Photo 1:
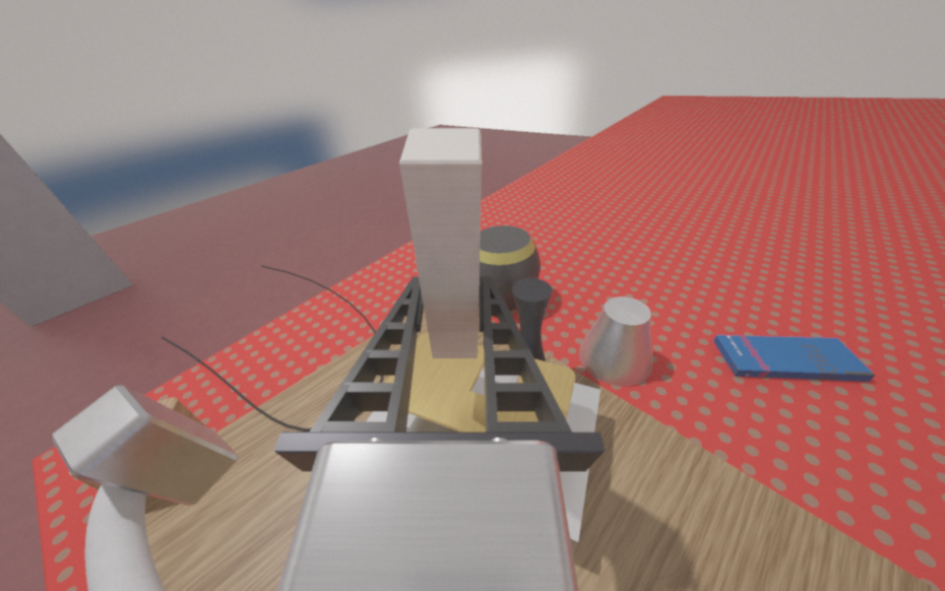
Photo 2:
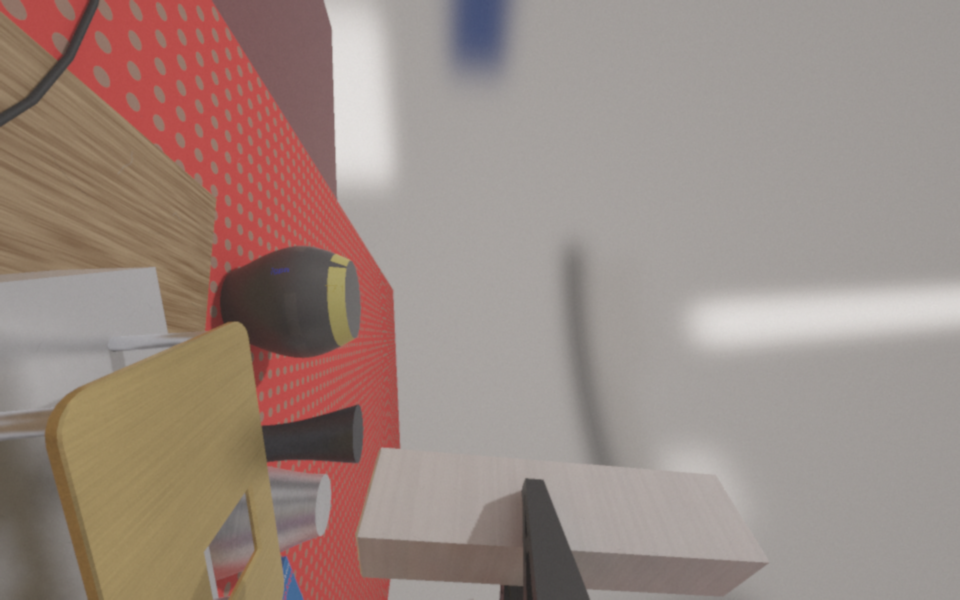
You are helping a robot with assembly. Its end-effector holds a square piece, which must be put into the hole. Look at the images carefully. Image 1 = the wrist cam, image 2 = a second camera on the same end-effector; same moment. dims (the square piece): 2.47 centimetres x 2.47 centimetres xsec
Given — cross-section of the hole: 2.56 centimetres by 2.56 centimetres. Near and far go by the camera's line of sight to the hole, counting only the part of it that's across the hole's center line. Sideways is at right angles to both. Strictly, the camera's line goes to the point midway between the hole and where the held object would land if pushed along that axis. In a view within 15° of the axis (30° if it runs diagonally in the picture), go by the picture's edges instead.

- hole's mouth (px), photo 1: (496, 380)
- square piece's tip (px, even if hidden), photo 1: (455, 340)
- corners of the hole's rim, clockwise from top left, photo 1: (485, 361), (520, 370), (508, 401), (470, 390)
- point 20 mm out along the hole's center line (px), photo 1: (494, 360)
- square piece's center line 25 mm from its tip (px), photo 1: (454, 313)
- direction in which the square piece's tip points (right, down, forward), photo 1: [0.00, 0.67, 0.74]
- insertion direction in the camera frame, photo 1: [0.08, 0.79, 0.61]
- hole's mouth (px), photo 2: (237, 550)
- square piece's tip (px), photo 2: (369, 509)
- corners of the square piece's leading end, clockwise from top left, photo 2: (378, 451), (380, 491), (360, 572), (355, 534)
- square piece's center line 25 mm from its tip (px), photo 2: (452, 515)
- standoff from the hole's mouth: 44.2 mm
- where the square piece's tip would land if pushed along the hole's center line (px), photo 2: (203, 535)
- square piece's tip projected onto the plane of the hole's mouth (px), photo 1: (463, 387)

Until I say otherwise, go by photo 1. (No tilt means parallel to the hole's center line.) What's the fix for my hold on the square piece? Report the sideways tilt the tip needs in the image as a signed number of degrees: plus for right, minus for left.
4°

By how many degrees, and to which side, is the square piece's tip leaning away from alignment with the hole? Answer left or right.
4 degrees, left

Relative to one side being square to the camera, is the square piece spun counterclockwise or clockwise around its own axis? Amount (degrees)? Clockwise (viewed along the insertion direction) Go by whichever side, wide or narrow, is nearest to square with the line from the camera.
5 degrees clockwise

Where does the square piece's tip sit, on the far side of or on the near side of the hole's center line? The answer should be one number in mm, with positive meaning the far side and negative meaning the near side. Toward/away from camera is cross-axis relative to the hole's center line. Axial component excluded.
-3.0

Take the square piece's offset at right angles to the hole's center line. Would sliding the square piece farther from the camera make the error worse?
No

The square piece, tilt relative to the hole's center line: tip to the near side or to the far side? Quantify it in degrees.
10 degrees to the far side

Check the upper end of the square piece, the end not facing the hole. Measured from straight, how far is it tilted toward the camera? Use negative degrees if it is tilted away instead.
10°

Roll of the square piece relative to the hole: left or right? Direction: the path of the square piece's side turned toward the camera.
right

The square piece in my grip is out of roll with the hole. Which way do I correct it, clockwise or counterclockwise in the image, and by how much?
Clockwise, by 23°.
